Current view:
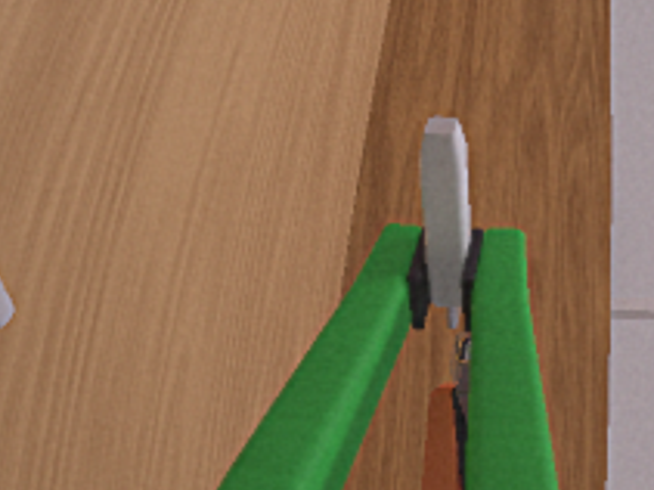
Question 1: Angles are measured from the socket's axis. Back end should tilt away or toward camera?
away
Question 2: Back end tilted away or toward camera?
toward
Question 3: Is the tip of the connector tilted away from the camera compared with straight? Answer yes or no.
yes
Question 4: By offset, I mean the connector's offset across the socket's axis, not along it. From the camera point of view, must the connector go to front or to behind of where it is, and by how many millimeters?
To behind, 2.6 mm
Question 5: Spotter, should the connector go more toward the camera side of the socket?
No
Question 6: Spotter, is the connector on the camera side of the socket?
Yes
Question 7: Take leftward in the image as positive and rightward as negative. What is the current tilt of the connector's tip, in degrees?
9°
